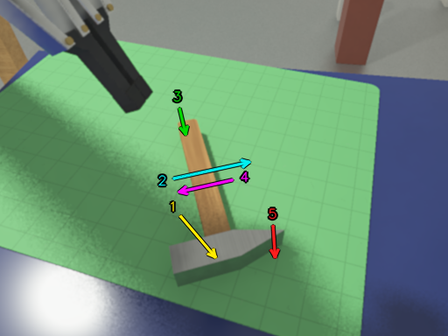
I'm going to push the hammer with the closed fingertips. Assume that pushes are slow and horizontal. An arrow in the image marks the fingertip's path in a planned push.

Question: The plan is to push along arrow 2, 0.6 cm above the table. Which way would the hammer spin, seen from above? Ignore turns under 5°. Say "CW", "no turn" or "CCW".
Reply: CW
